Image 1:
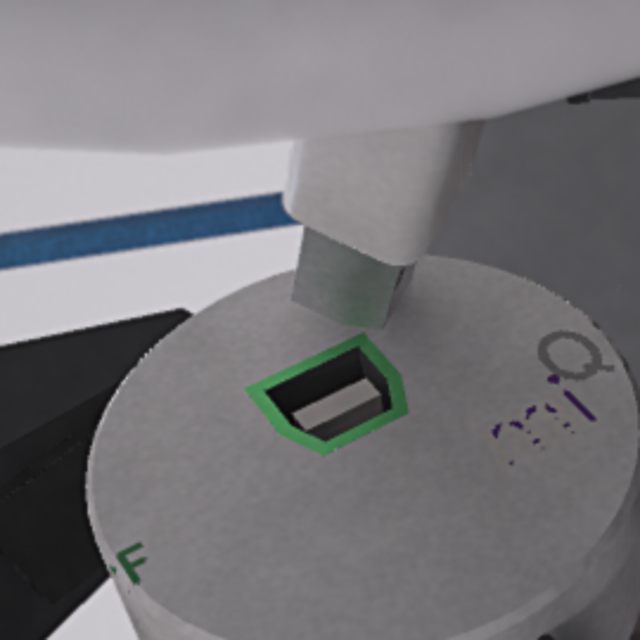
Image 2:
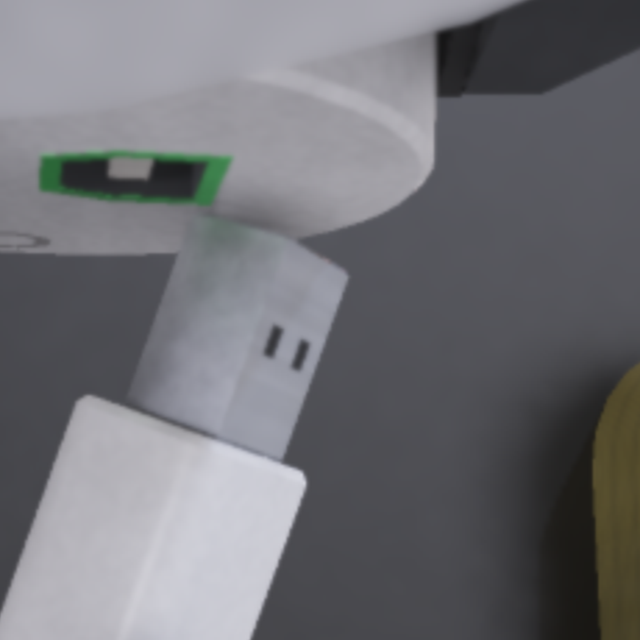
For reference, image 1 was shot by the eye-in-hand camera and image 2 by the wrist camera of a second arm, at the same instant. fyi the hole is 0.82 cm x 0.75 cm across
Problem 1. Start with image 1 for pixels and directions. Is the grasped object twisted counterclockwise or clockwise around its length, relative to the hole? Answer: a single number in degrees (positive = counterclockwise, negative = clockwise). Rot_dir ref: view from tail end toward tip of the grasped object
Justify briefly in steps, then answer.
Across its tip, its midline runs from (312, 267) to (396, 307)
Matched to the hole, that would run from (332, 253) to (377, 322)
So it's rolled about 36° counterclockwise
Final answer: 36
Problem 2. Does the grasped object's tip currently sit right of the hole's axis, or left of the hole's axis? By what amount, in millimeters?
Right, 3.1 mm
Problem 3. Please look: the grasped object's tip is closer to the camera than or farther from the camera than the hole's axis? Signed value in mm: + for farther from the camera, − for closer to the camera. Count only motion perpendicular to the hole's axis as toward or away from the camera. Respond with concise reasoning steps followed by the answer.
Image 1: tip at (354, 287), hole at (334, 396)
Image 2: tip at (268, 238), hole at (131, 177)
Let g be the gap along the axis, d the offset away from image 1's camera, and s the offset to the right in image 1
s ≈ 3.1 mm
In image 1 it looks 8.2 mm out along the axis: 0.71 g + 0.7 d - 0.01 s = 8.2
In image 2 it looks 8.0 mm across the axis (right is positive): 0.91 d - 0.42 s = 8.0
Solving: g = 1.5 mm, d = 10.2 mm
Final answer: 10.2
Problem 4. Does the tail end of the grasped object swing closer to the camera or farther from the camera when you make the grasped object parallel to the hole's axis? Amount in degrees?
Farther, 14°
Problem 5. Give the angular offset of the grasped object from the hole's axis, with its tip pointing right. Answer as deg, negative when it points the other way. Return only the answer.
-14
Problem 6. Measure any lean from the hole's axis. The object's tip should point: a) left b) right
b
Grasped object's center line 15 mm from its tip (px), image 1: (384, 161)
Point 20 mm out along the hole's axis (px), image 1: (289, 182)
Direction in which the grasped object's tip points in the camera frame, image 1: [-0.27, 0.50, 0.82]
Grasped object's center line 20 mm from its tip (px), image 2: (151, 563)
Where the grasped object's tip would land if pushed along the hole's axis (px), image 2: (268, 213)
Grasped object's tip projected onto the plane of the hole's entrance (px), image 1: (357, 301)
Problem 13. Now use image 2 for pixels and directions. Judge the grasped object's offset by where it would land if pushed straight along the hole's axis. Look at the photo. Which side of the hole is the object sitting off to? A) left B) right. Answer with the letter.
B
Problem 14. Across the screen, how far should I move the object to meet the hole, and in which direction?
7.7 mm to the left
